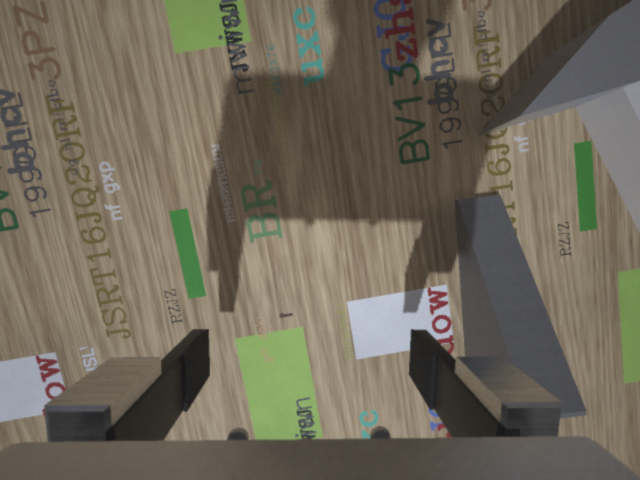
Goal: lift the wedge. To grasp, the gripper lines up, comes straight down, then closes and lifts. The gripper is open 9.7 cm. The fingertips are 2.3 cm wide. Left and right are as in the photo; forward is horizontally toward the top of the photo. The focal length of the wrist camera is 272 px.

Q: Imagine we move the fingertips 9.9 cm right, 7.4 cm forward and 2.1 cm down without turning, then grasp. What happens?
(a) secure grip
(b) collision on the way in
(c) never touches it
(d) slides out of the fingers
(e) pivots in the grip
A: a

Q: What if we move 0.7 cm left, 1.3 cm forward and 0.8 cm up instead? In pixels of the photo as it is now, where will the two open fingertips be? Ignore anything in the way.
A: [184, 334] and [400, 334]

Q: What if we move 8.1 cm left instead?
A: [37, 354] and [243, 354]

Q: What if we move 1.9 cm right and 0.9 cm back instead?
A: [250, 368] and [447, 368]

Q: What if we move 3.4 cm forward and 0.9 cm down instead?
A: [213, 277] and [405, 278]

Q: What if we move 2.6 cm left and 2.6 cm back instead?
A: [158, 404] and [356, 402]

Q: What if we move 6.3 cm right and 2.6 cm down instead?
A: [335, 328] and [499, 328]
